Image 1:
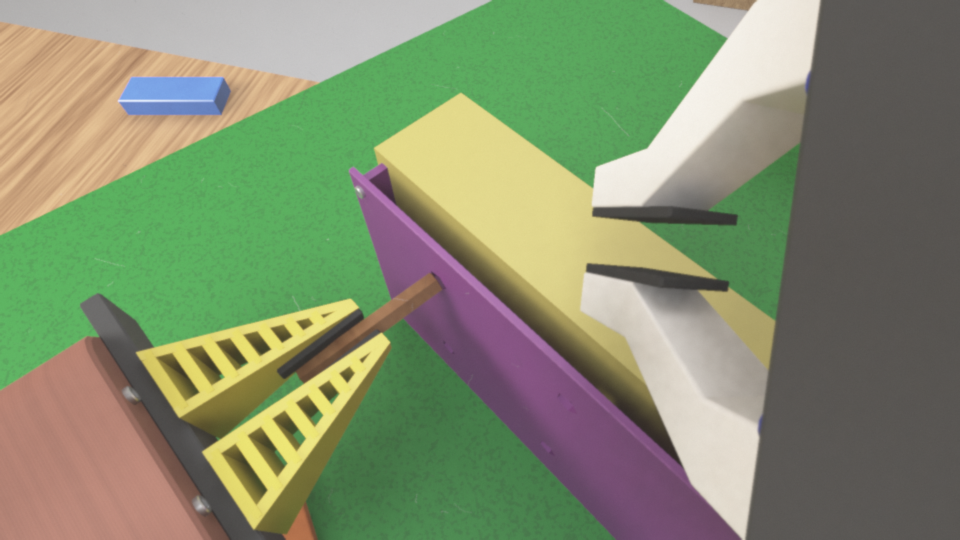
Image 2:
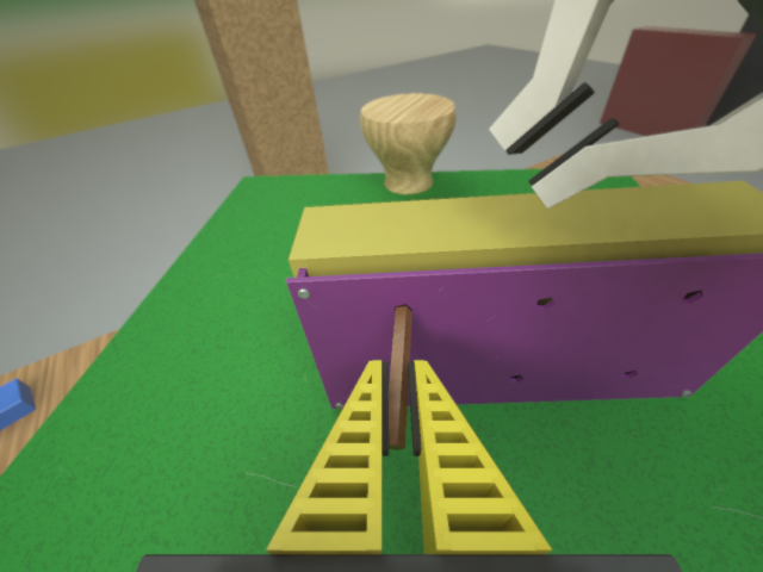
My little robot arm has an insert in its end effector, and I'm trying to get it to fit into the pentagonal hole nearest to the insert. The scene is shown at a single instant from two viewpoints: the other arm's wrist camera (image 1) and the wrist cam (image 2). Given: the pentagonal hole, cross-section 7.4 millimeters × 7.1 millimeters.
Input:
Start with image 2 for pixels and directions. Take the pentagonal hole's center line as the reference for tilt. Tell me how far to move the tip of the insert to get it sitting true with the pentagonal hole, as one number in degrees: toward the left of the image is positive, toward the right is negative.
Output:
6.4°
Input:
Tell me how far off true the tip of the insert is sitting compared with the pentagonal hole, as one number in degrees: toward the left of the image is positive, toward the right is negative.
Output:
-6.4°
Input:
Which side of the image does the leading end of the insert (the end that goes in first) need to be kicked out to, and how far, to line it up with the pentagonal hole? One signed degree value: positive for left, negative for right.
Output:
6.4°
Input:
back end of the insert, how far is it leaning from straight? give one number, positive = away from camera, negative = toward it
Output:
+7.1°
